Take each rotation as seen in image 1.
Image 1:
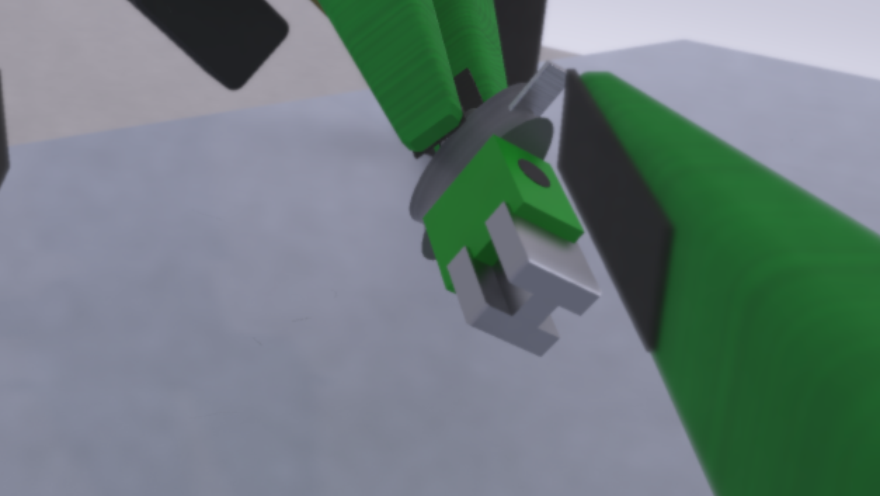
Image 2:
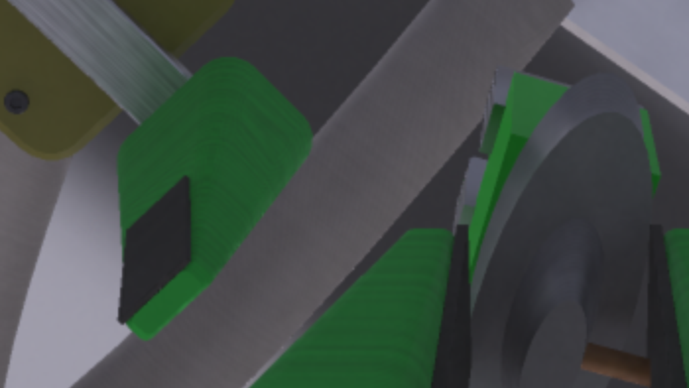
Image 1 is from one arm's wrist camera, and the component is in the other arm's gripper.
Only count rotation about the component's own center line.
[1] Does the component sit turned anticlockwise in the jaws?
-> Yes

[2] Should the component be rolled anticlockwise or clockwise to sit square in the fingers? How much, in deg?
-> Clockwise, 17 deg
